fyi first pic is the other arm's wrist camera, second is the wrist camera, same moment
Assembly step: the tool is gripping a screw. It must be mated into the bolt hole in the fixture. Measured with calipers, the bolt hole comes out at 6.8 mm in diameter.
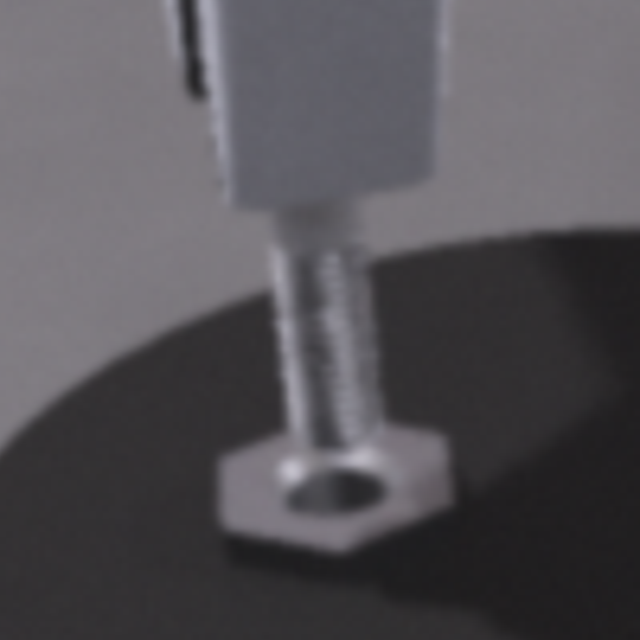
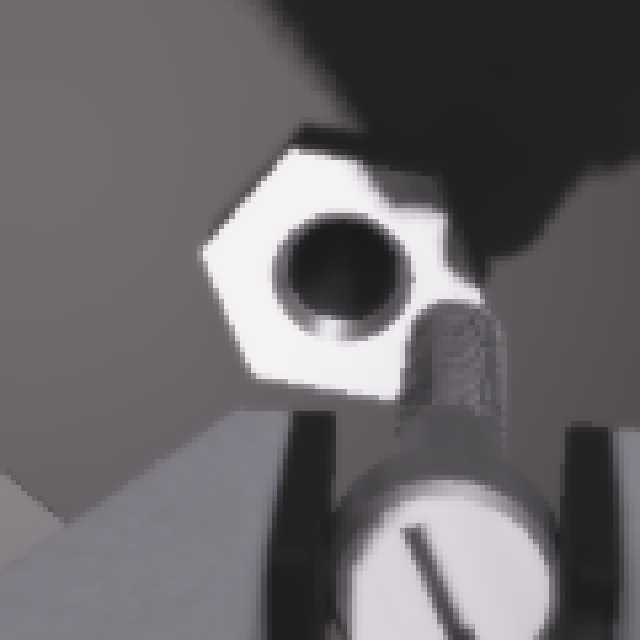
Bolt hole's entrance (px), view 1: [335, 480]
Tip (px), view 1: [338, 432]
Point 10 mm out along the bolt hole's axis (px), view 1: [320, 348]
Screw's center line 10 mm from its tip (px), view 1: [324, 294]
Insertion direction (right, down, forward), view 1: [0.08, 0.89, 0.46]
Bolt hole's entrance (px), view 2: [342, 277]
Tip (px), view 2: [454, 341]
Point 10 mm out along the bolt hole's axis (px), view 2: [330, 347]
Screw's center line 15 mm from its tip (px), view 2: [448, 461]
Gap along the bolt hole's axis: 8 mm
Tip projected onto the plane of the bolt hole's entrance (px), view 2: [457, 288]
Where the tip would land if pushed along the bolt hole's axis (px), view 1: [350, 536]
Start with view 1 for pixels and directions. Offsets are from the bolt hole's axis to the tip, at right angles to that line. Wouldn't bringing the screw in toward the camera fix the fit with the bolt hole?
No
